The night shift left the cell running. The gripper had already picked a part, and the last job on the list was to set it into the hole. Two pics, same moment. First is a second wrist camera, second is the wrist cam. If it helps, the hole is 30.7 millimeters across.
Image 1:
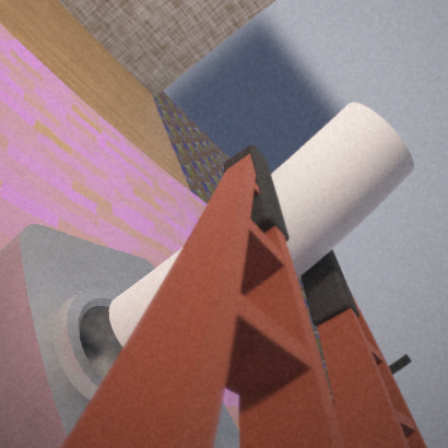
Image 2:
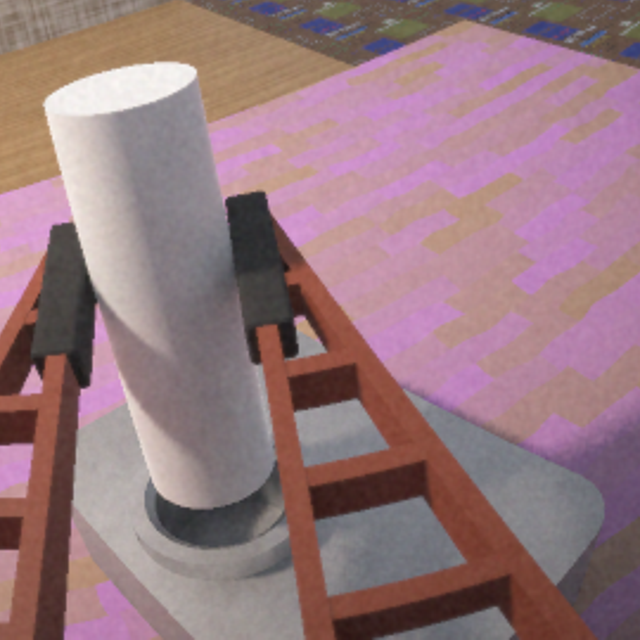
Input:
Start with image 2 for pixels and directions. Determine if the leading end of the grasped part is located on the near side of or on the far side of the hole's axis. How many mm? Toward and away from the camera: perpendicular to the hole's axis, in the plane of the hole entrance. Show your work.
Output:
Image 2: tip at (212, 465), hole at (220, 489)
Image 1: tip at (142, 332), hole at (122, 344)
Let g be the gap along the axis, d the offset away from image 2's camera, and s the offset to the right in image 2
s ≈ -0.2 mm
In image 2 it looks 6.0 mm out along the axis: 0.61 g + 0.79 d = 6.0
In image 1 it looks -0.3 mm across the axis (down is positive): -0.71 d + 0.7 s = -0.3
Solving: g = 9.5 mm, d = 0.2 mm
Final answer: far side, 0.2 mm
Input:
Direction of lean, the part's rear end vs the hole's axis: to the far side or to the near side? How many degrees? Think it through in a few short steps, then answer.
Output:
If it were straight, the part would be seen about 40° from end-on
It's seen about 46° from end-on
Its rear end leans 46 - 40 = 6° to the far side, so its tip points to the near side
Final answer: far side, 6°
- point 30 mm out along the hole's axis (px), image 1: (193, 304)
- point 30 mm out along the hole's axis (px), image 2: (197, 406)
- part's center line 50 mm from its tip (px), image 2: (167, 285)
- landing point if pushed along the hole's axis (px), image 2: (219, 488)
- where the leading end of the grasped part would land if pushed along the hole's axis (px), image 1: (121, 343)
